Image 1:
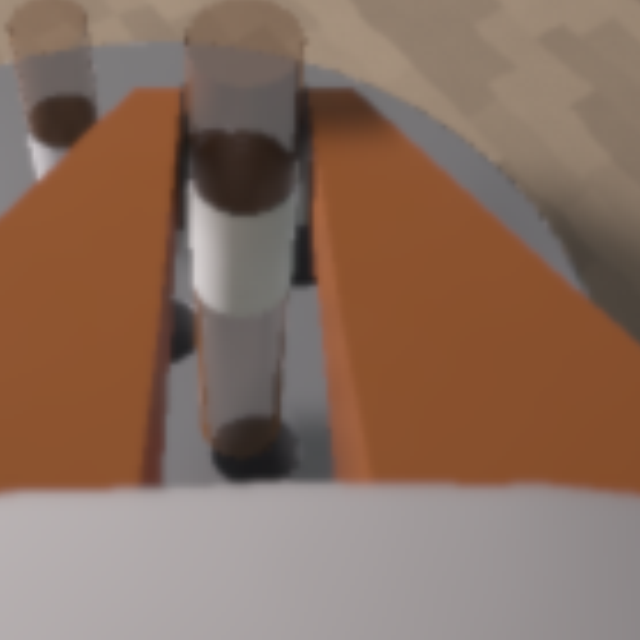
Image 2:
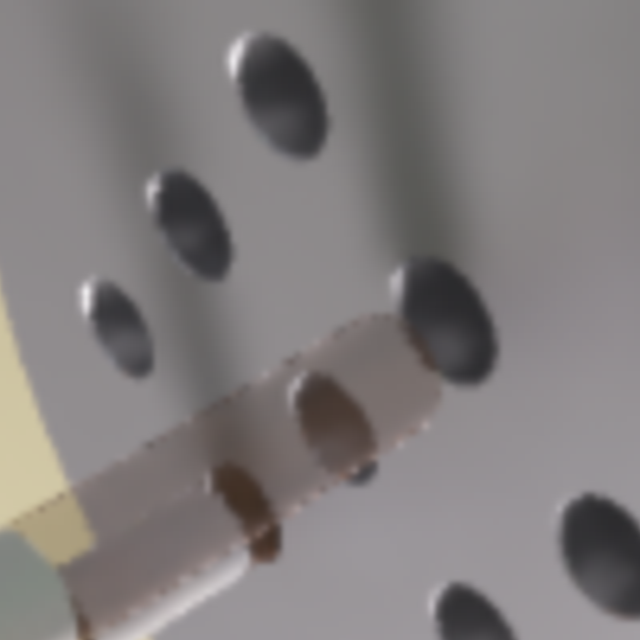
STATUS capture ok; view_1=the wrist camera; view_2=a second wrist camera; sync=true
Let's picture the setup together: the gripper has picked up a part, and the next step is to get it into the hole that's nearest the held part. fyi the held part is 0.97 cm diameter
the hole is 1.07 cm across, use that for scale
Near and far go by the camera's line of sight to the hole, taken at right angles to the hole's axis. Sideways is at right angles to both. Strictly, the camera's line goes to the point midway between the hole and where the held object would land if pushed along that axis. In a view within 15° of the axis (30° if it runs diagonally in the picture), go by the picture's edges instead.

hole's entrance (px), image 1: [256, 450]
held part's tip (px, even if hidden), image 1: [240, 425]
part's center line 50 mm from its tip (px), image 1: [243, 202]
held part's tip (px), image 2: [399, 366]
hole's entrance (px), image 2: [444, 321]
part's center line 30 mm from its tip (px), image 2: [105, 548]
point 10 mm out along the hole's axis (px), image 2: [354, 379]
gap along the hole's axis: 4 mm
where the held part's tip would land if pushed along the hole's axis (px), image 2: [438, 341]
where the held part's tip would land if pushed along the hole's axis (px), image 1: [240, 441]
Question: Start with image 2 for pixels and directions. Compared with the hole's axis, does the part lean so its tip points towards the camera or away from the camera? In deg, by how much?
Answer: away, 3 degrees
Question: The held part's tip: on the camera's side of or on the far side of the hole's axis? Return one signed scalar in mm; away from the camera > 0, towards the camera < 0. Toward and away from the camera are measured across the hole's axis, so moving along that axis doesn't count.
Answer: 2
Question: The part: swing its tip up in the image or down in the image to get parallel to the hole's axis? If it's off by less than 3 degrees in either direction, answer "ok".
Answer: ok
